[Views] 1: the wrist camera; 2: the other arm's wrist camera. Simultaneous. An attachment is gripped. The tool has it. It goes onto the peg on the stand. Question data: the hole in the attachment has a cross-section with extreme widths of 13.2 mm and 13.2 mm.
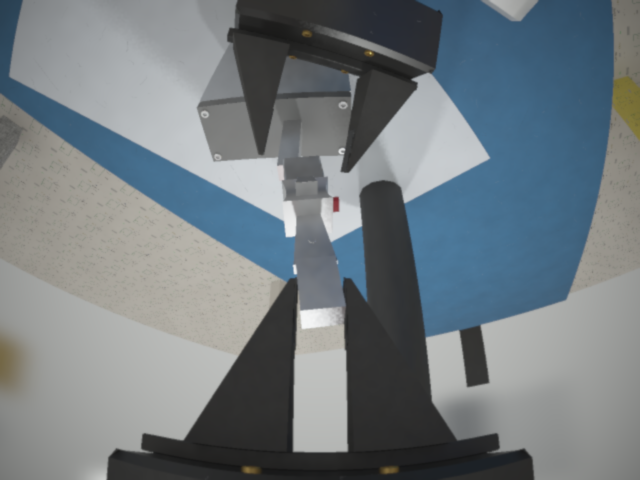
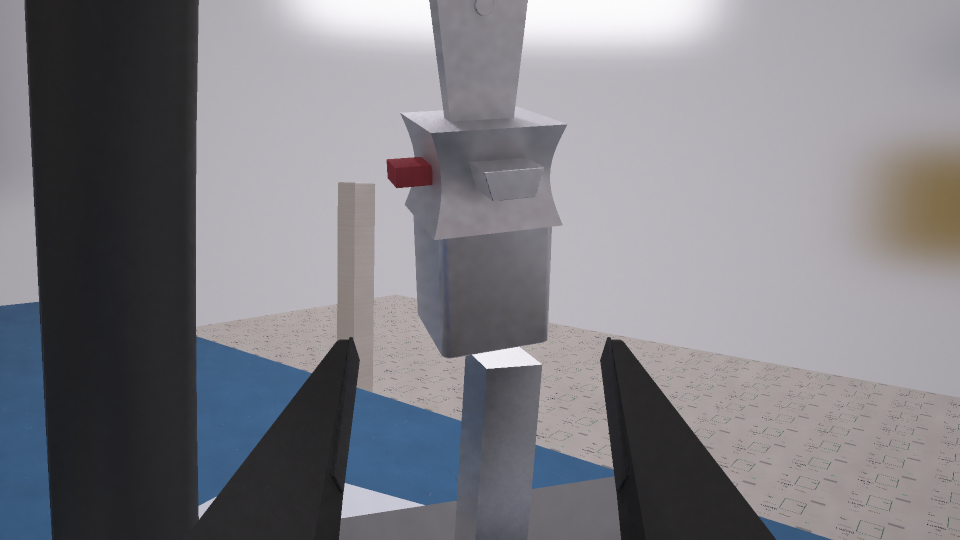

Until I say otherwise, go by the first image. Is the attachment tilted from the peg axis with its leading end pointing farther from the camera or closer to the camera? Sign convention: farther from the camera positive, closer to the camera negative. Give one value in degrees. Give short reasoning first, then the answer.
Leading end at [302, 172]
50 mm back along its center line: [311, 234]
If it were straight, that would be at [298, 246]
The difference has a component of 11.0 px closer to the camera
At about 1.37 px/mm, that's 11.0 / 1.37 = 8.0 mm
Its back end leans asin(8.0 / 50) = 9° that way, so its leading end points farther from the camera
So: +9
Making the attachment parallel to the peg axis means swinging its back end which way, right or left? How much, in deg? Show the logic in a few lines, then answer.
Leading end at [302, 172]
50 mm back along its center line: [311, 234]
If it were straight, that would be at [298, 246]
The difference has a component of 11.5 px right
At about 2.29 px/mm, that's 11.5 / 2.29 = 5.0 mm
Its back end leans asin(5.0 / 50) = 6° that way, so its leading end points left
So: Left, 6 degrees
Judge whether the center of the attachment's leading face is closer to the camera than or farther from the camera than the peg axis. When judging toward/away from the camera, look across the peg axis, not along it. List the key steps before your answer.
The first image: leading end at [302, 172], peg at [288, 173]
The second image: leading end at [480, 326], peg at [503, 356]
Let g be the gap along the axis, d the offset away from the first image's camera, and s the offset to the right in the first image
s ≈ 7.8 mm
In the first image it looks -1.3 mm out along the axis: 0.67 g + 0.75 d - 0.02 s = -1.3
In the second image it looks 5.2 mm out along the axis: 0.95 g + 0.31 d - 0.09 s = 5.2
Solving: g = 9.5 mm, d = -10.0 mm
So: Closer
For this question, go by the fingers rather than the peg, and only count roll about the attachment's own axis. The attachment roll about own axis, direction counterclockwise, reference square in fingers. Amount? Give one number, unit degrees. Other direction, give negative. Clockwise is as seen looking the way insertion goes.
+1
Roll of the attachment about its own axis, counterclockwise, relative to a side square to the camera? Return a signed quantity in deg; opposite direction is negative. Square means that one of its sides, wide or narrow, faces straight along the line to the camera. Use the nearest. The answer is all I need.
-4
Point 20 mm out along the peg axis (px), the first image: [285, 197]
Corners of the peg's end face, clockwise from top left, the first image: [276, 165], [297, 164], [299, 180], [279, 181]
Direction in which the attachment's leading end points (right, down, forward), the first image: [-0.12, -0.70, 0.70]
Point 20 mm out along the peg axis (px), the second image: [509, 262]
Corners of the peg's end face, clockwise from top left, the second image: [465, 348], [517, 345], [542, 364], [486, 368]
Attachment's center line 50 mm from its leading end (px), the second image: [478, 46]
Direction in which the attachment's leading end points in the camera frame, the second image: [0.00, 0.93, 0.37]
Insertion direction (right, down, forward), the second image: [-0.06, 0.98, 0.20]
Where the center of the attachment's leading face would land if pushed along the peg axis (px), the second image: [477, 375]
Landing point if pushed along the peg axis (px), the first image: [302, 161]
